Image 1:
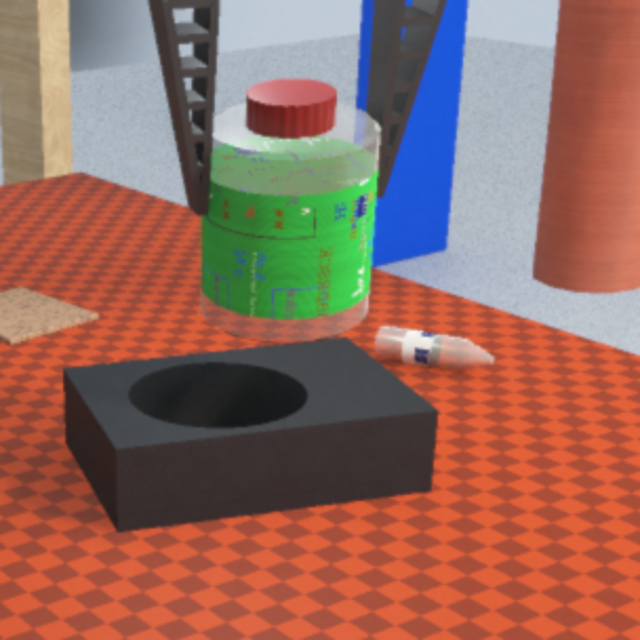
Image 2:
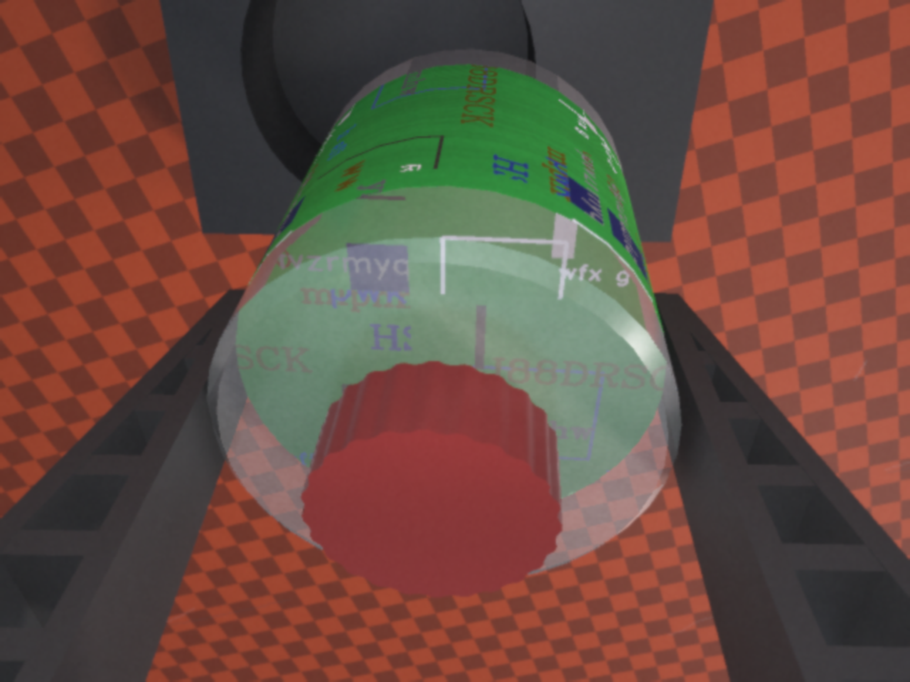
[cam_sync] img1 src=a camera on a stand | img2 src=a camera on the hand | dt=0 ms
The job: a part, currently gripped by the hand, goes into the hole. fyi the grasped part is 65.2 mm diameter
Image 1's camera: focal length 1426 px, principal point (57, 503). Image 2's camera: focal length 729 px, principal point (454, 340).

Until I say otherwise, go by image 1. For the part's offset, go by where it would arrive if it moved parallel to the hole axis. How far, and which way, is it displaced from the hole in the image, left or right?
25.6 mm right
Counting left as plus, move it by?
25.6 mm
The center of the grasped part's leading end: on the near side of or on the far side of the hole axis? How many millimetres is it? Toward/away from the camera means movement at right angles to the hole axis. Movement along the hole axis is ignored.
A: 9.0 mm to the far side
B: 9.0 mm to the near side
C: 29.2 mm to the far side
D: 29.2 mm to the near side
B
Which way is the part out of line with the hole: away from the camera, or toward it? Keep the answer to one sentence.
It is out of line toward the camera.
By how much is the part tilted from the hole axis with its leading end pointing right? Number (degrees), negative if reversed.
0
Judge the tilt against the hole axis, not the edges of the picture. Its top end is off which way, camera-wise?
Toward the camera.
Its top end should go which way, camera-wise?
Away from the camera.
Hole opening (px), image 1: (217, 393)
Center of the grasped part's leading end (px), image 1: (283, 309)
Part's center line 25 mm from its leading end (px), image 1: (285, 249)
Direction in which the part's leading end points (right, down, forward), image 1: [0.05, 0.84, 0.54]
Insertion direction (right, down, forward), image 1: [0.03, 0.90, 0.44]
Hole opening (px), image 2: (388, 78)
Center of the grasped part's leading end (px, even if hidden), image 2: (469, 201)
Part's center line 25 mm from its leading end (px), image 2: (462, 262)
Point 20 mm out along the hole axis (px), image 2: (379, 97)
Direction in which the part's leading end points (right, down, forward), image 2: [0.07, -0.62, 0.78]
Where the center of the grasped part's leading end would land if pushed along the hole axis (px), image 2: (470, 147)
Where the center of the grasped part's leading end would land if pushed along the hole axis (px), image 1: (280, 402)
